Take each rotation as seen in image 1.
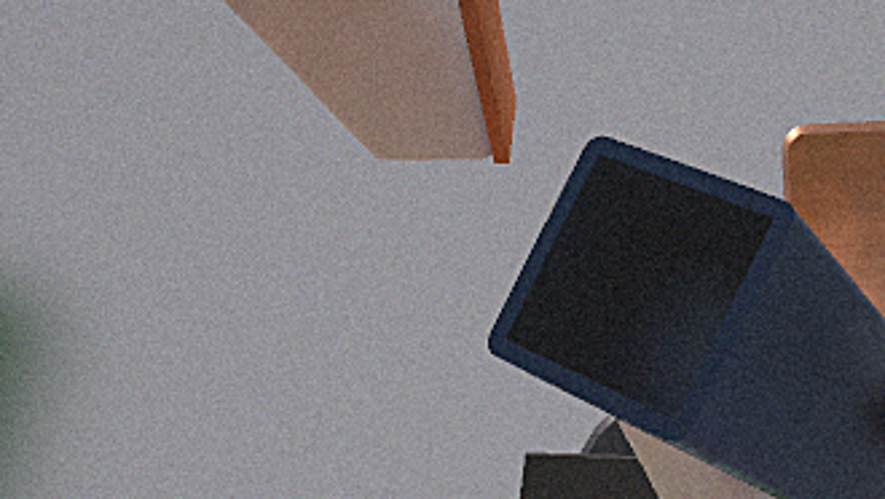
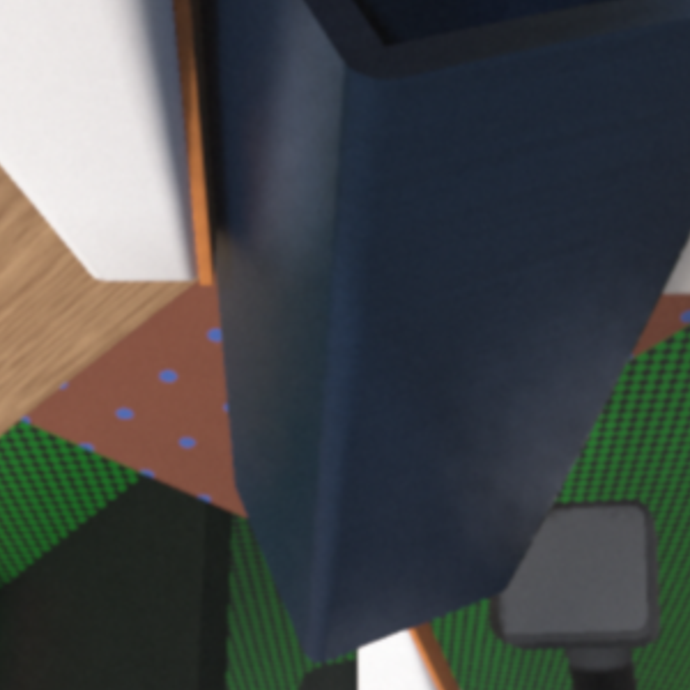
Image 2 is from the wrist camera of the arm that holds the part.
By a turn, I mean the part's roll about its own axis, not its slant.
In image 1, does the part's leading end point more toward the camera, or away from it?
Toward
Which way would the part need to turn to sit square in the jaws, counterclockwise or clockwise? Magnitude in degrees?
Counterclockwise, 22°
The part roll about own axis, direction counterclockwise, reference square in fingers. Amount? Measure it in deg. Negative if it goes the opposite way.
-22
